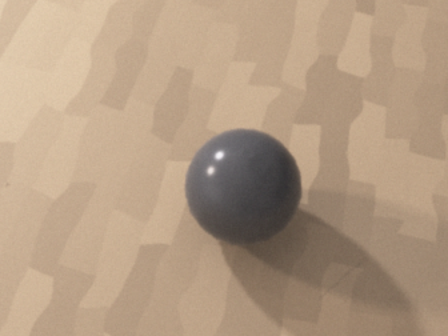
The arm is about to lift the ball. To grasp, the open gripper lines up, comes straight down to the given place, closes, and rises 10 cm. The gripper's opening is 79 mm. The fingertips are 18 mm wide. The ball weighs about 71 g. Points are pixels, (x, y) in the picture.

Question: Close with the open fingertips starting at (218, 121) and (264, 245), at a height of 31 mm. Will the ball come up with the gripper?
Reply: Yes.
